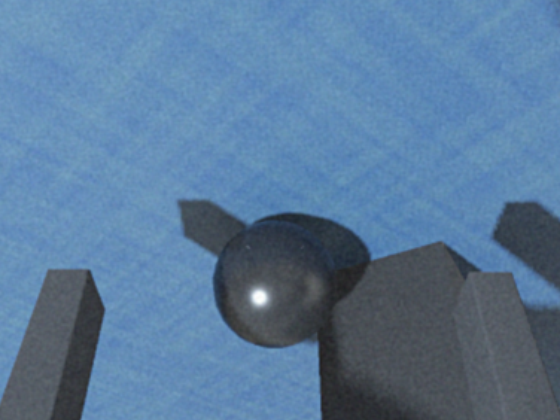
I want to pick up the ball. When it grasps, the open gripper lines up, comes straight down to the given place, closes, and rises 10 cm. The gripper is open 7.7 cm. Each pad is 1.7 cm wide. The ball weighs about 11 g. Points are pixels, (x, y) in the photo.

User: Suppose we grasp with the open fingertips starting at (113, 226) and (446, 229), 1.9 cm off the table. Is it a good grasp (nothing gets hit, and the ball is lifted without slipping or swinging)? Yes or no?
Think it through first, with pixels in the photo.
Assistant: Way in: clear.
Between the pads: nothing. They close 0.3 cm to the side of it.
Answer: No
